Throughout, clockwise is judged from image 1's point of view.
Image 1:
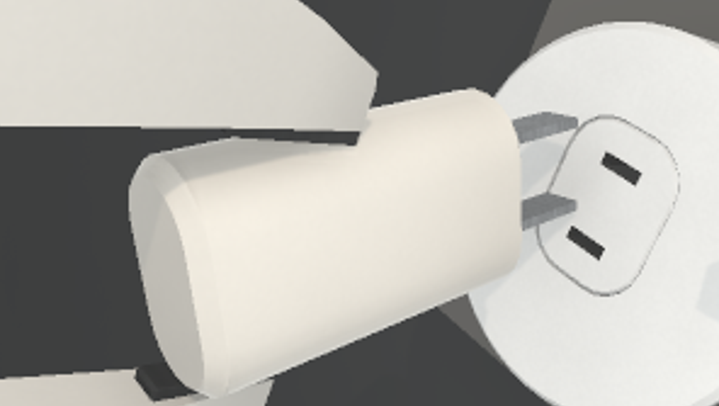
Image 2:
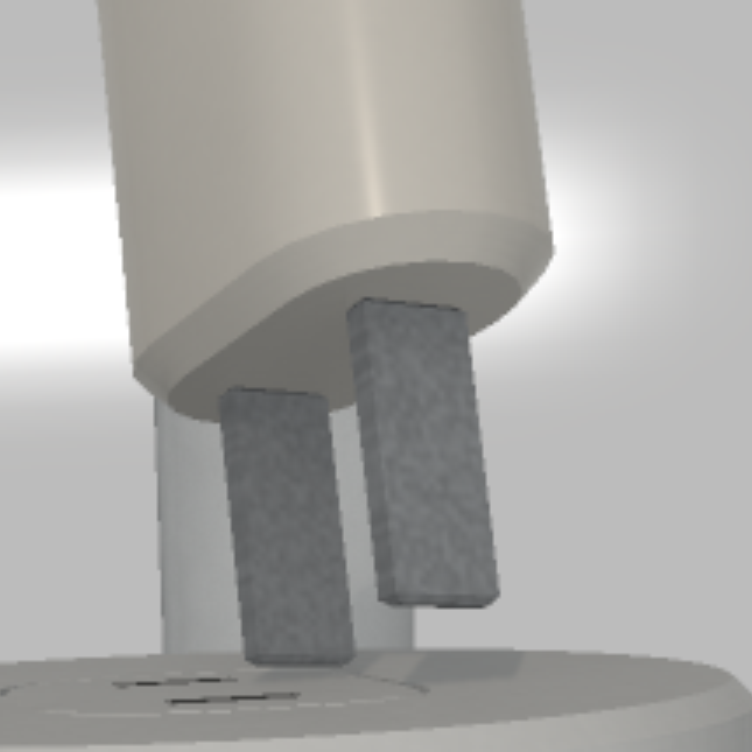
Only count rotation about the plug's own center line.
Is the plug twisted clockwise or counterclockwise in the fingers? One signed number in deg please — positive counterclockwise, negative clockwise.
17
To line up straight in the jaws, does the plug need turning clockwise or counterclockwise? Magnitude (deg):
17° clockwise
